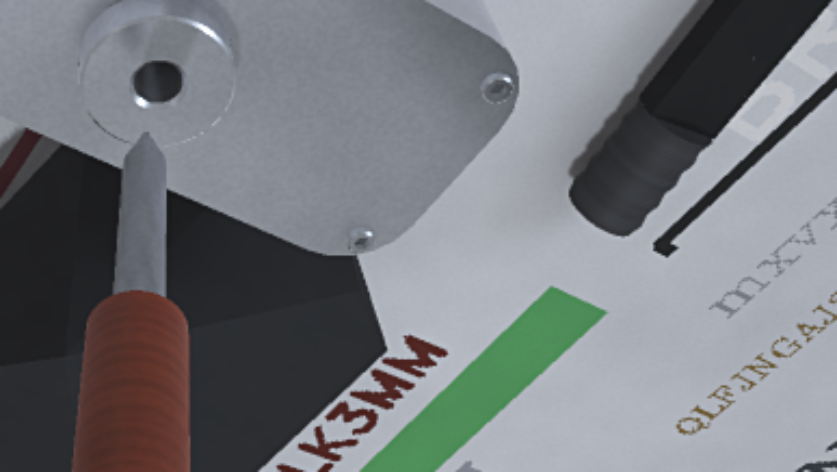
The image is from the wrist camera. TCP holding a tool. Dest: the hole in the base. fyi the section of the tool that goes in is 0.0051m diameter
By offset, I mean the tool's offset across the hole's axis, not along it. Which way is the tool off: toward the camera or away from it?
Away from the camera, 0.7 mm.
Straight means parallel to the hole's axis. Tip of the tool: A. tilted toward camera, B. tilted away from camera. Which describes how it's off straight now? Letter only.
B
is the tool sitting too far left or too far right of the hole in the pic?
too far left
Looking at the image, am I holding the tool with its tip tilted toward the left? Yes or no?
No
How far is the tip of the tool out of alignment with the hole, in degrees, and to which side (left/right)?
4.0 degrees, right
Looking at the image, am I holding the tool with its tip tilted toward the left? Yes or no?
No
